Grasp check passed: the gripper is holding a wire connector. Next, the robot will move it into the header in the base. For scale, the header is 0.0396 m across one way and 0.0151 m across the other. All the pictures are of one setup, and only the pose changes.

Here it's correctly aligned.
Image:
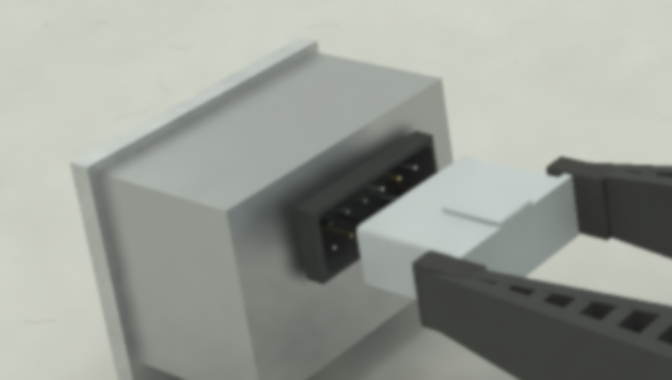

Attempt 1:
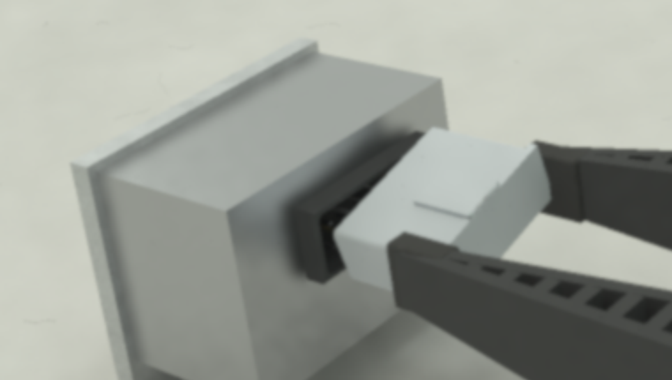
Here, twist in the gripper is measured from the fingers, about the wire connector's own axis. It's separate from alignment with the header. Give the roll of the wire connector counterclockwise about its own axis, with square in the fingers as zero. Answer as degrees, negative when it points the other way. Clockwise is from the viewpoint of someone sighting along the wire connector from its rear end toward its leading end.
14
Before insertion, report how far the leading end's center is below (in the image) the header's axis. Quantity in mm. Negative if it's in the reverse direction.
-2
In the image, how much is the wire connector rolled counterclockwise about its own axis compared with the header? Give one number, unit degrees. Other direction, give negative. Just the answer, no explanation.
14
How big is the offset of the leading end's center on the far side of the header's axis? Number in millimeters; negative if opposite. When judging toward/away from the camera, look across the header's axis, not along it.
1

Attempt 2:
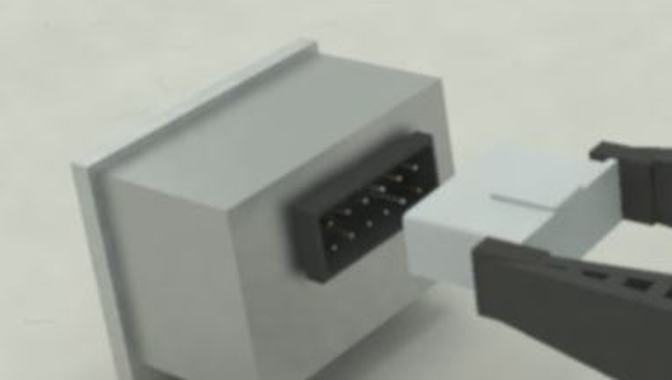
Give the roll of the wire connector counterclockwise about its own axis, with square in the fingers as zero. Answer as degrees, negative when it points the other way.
0
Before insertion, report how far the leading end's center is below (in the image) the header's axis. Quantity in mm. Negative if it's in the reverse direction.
-5
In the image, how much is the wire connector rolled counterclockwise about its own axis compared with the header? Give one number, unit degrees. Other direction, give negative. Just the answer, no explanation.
-1
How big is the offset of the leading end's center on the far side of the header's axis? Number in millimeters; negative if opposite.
-5

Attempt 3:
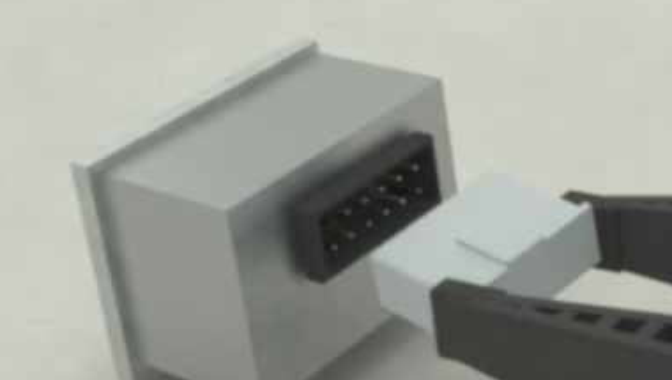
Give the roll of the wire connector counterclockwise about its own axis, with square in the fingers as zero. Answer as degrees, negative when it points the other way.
11
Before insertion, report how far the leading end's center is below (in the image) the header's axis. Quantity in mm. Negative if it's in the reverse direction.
3
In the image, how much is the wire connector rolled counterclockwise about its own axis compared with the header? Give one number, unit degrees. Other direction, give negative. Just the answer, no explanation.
7
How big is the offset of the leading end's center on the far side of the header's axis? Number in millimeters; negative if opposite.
2

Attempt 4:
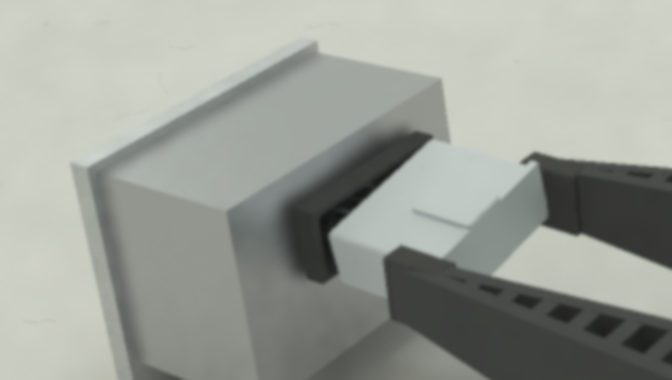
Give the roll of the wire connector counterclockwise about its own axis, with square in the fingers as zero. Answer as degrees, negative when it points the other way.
9
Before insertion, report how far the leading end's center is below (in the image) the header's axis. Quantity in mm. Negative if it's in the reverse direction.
0
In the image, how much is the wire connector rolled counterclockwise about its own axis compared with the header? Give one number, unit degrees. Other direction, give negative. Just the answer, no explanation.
9
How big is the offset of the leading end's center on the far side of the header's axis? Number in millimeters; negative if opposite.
0

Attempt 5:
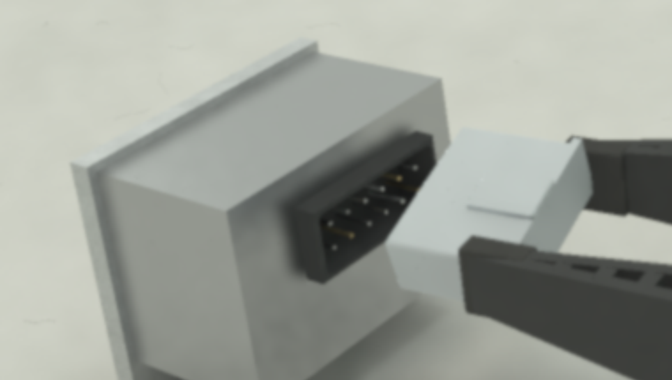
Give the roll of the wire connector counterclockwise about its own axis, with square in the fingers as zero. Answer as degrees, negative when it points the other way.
15
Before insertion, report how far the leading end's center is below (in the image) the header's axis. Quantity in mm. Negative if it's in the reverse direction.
-4
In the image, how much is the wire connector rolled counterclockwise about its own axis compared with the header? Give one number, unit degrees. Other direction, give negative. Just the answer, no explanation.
15
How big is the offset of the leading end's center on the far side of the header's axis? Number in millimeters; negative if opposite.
-3

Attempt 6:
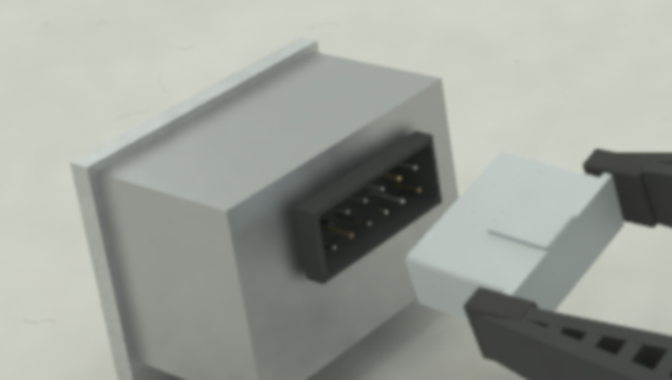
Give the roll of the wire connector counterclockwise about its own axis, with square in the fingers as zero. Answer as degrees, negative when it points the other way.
0
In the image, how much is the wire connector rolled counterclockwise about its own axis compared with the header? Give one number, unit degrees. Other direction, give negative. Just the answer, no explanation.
14
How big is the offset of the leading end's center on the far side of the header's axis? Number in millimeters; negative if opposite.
8

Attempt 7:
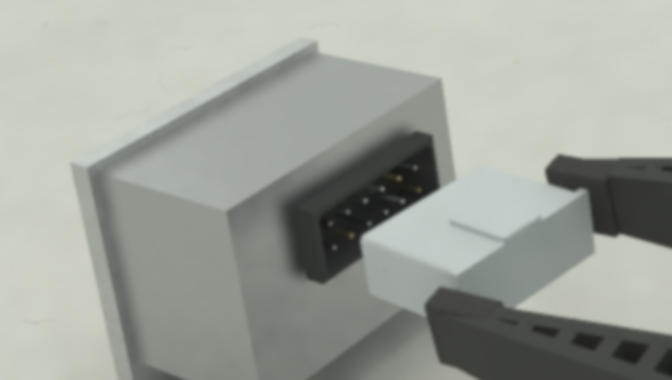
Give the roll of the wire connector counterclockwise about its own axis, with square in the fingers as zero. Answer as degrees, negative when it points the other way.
-8
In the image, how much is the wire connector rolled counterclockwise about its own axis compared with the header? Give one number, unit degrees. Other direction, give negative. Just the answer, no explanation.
0
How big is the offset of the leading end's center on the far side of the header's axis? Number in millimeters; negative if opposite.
-8
